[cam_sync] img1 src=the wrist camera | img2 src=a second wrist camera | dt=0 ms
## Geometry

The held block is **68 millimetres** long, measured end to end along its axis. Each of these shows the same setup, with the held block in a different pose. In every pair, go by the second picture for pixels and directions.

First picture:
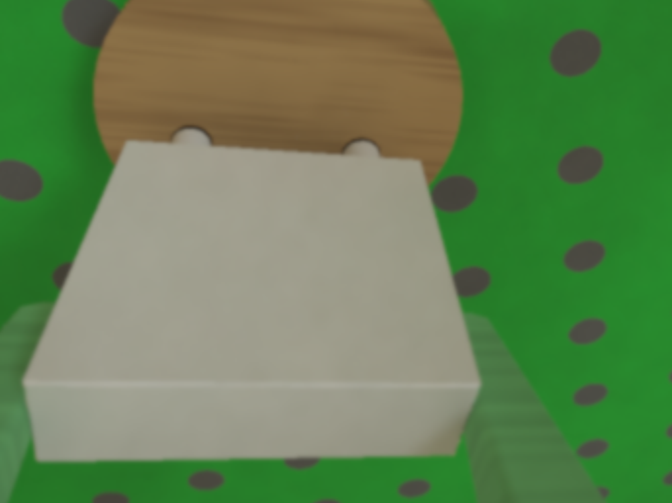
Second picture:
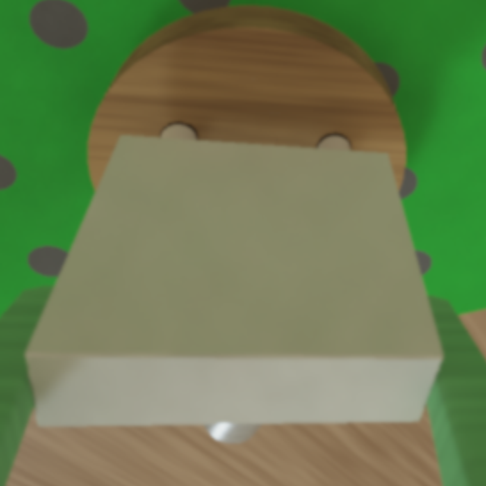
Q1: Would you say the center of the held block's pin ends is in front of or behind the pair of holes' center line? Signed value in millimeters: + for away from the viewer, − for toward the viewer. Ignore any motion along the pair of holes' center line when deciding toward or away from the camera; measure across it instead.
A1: 0.0
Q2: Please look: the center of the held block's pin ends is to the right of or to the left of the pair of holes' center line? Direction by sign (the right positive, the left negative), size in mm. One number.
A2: 0.0
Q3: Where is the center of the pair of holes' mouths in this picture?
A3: (258, 142)
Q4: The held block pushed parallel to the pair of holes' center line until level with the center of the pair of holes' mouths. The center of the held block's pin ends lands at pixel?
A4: (258, 142)

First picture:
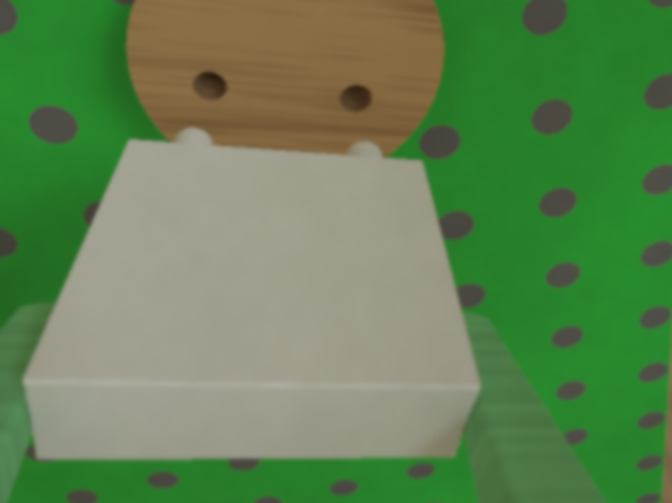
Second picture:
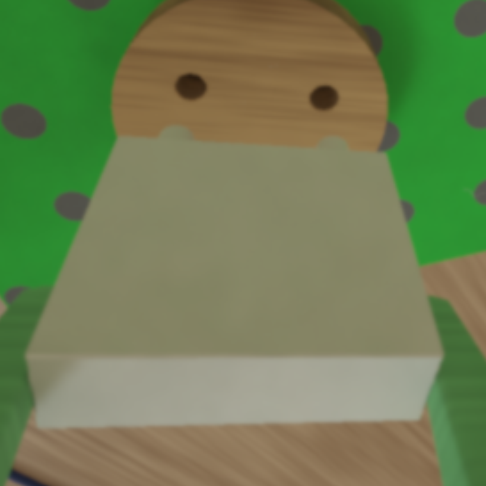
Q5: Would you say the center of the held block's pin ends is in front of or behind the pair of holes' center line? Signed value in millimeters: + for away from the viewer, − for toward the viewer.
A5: 0.0
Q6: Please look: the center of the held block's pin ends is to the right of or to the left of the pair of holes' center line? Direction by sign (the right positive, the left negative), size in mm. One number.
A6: +0.1
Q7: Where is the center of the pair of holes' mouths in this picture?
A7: (259, 92)
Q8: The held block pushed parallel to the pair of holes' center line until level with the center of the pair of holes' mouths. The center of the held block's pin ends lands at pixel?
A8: (259, 93)
